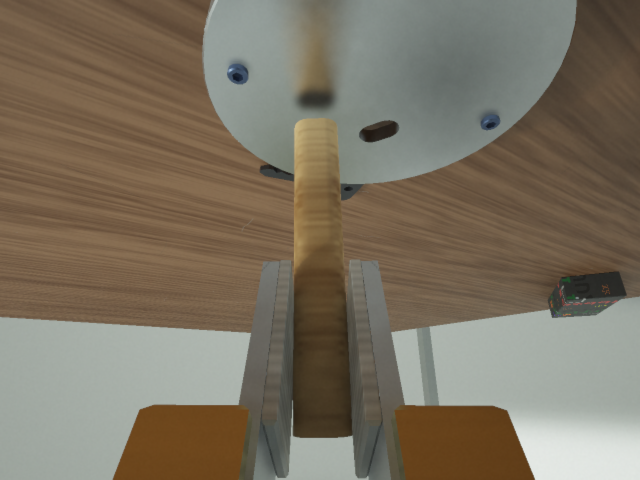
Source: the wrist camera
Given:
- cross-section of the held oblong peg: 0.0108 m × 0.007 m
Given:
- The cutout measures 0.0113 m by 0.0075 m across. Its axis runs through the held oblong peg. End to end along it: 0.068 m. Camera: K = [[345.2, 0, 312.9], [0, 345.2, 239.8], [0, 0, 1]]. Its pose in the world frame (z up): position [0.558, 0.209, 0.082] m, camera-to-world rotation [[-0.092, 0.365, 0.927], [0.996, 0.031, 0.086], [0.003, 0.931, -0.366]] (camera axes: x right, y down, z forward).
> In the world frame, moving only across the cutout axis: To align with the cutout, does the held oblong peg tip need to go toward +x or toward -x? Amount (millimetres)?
5.5 mm +x

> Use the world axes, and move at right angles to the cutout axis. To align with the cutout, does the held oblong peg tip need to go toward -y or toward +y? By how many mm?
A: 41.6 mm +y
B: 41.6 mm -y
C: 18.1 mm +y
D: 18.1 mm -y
C

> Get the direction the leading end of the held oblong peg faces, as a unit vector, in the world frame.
[0.01, -0.01, -1.00]

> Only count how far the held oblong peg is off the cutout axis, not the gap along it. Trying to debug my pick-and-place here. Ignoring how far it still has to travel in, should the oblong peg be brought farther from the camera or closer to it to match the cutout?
Farther

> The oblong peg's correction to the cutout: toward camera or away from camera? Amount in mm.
Away from camera, 9.3 mm.

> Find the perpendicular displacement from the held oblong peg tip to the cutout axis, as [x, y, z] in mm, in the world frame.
[5.5, 18.1, 0.0]

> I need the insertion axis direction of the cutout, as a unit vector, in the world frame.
[0.00, 0.00, -1.00]

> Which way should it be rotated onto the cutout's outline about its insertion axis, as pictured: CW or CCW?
CCW

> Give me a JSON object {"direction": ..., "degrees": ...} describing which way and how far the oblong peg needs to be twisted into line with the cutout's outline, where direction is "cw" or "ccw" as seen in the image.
{"direction": "ccw", "degrees": 28}
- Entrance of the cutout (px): [378, 131]
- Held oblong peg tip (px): [316, 128]
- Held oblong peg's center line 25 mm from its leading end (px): [317, 217]
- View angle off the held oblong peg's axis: 50°
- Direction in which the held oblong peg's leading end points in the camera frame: [-0.01, -0.93, 0.37]
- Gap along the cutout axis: 4.6 mm
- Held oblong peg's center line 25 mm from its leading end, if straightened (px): [316, 217]
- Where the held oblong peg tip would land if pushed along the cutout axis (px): [315, 113]
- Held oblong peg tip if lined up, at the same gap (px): [379, 145]
